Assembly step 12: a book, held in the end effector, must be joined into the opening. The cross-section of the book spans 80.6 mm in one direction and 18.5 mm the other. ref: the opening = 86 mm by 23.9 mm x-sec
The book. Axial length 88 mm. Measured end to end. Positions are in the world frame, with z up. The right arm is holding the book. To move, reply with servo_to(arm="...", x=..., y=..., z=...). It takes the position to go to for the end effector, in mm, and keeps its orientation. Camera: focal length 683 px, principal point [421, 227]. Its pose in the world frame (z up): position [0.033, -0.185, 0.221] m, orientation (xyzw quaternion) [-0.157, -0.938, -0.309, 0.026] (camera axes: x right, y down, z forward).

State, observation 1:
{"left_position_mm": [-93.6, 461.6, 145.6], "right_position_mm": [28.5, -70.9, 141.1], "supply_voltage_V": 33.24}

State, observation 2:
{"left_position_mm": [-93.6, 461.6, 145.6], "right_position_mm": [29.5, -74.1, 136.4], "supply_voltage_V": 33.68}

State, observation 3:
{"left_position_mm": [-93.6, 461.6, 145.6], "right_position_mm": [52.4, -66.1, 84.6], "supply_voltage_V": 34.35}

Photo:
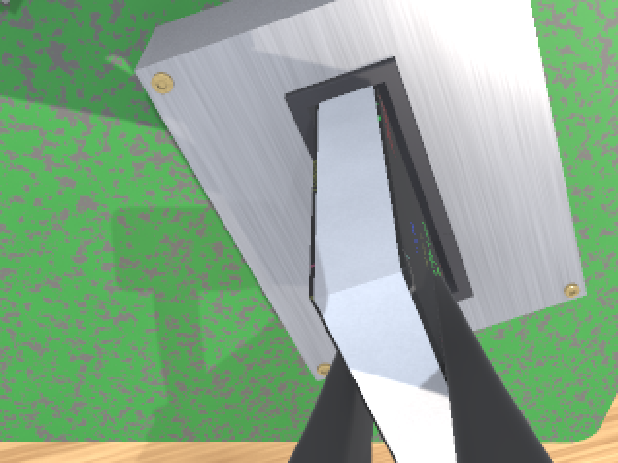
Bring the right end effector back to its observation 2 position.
servo_to(arm="right", x=29.5, y=-74.1, z=136.4)

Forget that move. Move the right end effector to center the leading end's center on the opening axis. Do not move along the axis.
servo_to(arm="right", x=52.6, y=-62.1, z=84.6)
